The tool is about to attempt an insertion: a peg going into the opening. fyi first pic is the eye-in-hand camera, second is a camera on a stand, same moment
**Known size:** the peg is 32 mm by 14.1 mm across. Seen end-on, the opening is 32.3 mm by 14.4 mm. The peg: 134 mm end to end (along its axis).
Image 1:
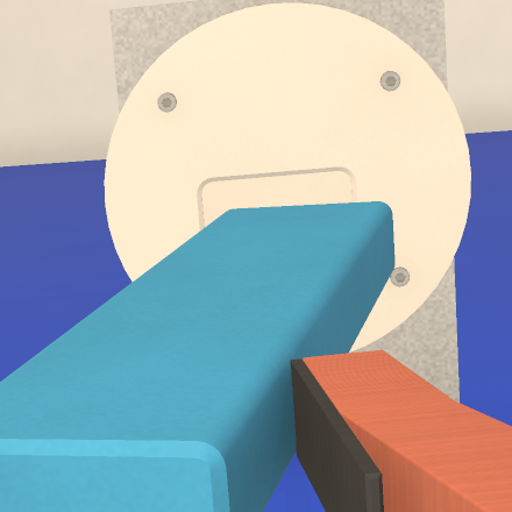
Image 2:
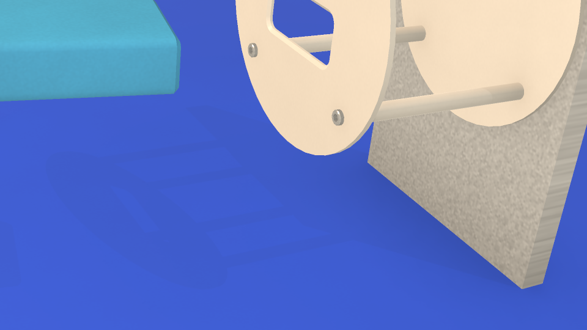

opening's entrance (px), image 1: (277, 209)
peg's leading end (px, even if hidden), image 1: (307, 241)
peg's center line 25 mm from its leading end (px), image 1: (282, 269)
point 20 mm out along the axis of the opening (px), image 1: (276, 224)
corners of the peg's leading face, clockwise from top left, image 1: (228, 214), (386, 206), (389, 268), (233, 274)
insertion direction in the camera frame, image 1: [0.15, -0.24, 0.96]
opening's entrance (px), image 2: (298, 21)
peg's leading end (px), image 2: (166, 43)
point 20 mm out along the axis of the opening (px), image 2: (231, 27)
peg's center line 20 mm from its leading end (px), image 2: (83, 45)
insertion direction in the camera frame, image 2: [0.86, -0.15, 0.48]
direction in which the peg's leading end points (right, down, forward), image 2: [0.94, -0.07, 0.33]
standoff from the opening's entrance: 40.7 mm
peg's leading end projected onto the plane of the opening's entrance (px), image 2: (309, 30)
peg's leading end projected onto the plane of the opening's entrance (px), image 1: (304, 208)
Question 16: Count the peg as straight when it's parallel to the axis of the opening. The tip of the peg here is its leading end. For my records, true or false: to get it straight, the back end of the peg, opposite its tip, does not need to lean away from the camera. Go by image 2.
True
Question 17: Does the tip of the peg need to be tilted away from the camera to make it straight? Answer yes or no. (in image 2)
yes
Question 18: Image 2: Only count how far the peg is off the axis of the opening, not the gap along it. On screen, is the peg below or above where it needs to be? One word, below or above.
below
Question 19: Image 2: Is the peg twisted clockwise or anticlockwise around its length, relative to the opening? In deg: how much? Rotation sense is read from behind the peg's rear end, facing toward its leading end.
0 degrees
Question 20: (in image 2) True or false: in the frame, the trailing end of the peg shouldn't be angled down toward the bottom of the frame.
False
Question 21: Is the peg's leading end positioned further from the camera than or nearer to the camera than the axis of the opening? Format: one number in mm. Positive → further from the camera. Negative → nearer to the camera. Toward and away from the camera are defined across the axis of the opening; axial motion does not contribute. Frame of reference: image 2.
-5.3
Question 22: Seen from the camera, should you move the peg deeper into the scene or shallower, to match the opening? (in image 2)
Deeper
